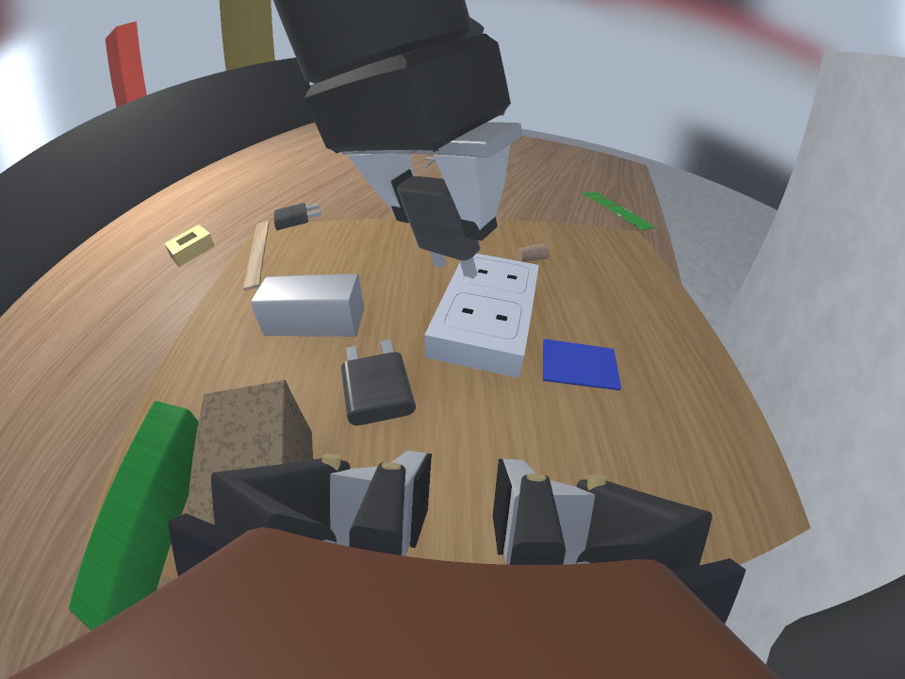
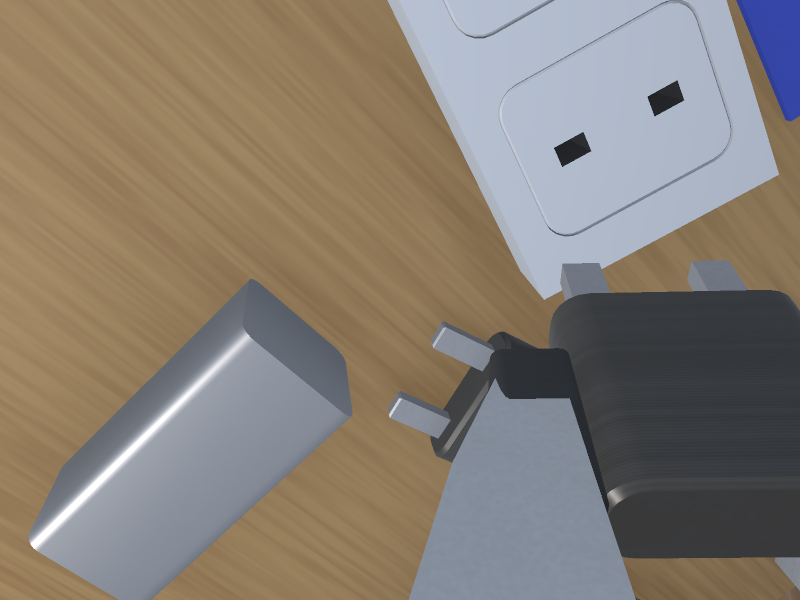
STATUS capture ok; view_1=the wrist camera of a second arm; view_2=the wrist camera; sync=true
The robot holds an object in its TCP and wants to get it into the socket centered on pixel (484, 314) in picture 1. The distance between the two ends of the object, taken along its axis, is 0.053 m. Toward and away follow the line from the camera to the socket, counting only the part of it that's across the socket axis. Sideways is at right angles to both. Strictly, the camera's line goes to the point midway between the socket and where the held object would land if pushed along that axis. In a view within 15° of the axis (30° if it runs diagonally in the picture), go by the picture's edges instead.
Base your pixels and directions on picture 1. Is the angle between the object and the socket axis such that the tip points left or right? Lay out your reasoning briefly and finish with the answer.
Tip at (455, 270)
50 mm back along its center line: (430, 189)
If it were straight, that would be at (458, 184)
The difference has a component of 27.0 px left
At about 2.13 px/mm, that's 27.0 / 2.13 = 12.7 mm
Its rear end leans asin(12.7 / 50) = 15° that way, so its tip points right
Answer: right
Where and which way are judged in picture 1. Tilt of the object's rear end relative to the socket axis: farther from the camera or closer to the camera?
closer
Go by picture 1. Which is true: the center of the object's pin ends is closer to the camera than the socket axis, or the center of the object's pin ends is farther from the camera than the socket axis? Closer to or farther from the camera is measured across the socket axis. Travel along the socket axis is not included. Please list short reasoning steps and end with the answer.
Picture 1: tip at (455, 270), socket at (484, 314)
Picture 2: tip at (642, 270), socket at (619, 124)
Let g be the gap along the axis, d the offset away from picture 1's camera, and s the offset to the right in picture 1
s ≈ -19.0 mm
In picture 1 it looks 22.1 mm out along the axis: 0.76 g + 0.64 d + 0.04 s = 22.1
In picture 2 it looks 14.1 mm out along the axis: 0.43 g - 0.77 d + 0.47 s = 14.1
Solving: g = 37.6 mm, d = -8.9 mm
Answer: closer
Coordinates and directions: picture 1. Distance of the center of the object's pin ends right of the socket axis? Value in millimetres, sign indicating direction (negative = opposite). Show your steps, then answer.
Tip at (455, 270), socket at (484, 314)
Gap along the axis ≈ 37.5 mm
Pushed straight in, it lands at (453, 321)
Its miss has a component of 30.6 px left
Scale that way ≈ 1.61 px/mm
Offset = 30.6 / 1.61 = 19.0 mm
Answer: -19.0
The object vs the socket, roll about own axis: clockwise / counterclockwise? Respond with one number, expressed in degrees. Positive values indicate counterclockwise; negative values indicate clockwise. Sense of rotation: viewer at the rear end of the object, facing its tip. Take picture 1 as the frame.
-25
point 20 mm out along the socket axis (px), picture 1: (487, 288)
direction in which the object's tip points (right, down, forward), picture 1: [0.24, 0.64, 0.73]
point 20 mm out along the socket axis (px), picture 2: (662, 141)
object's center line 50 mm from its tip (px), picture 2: (749, 502)
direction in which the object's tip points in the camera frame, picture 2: [0.01, -0.58, 0.81]
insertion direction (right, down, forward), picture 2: [-0.13, -0.38, 0.92]
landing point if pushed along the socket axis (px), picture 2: (569, 212)
